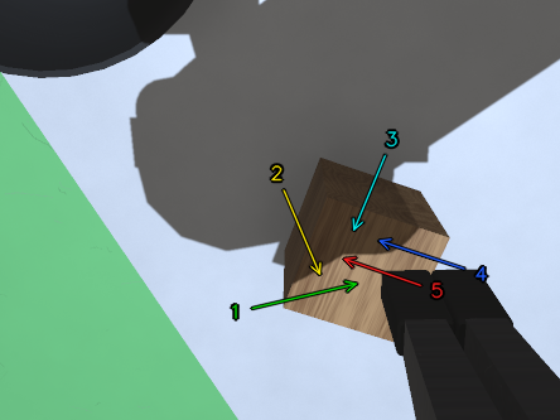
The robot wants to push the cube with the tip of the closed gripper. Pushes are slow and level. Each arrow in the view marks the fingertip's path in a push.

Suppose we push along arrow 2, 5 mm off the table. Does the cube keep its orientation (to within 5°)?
No.
